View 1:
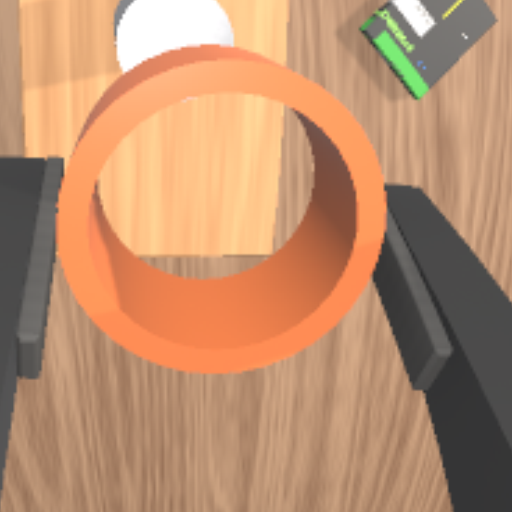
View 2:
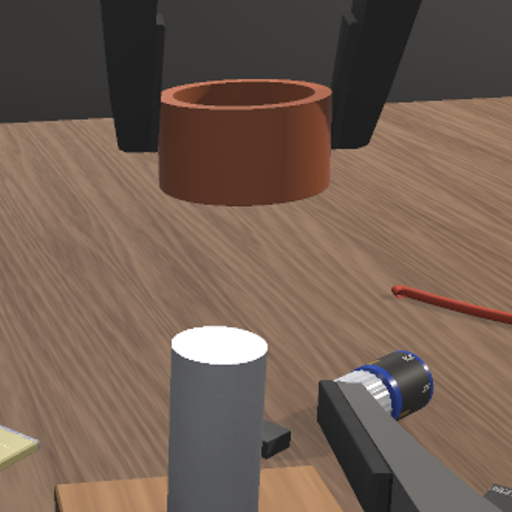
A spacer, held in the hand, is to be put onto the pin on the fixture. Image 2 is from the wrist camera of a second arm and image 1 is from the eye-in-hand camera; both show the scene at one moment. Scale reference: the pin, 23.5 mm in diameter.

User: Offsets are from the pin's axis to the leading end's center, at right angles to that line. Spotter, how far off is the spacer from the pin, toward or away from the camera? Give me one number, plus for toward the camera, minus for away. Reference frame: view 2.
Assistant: +13.2 mm
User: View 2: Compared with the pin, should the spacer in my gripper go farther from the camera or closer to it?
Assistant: It should go farther from the camera.
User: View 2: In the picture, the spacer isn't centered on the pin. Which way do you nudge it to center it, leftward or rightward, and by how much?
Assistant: Leftward, 3.9 mm
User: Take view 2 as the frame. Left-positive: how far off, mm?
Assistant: -3.9 mm
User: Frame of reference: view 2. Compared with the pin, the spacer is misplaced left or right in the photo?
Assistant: Right
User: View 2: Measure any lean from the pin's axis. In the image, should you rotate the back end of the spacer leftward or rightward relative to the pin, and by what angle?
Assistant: Rightward, 3°
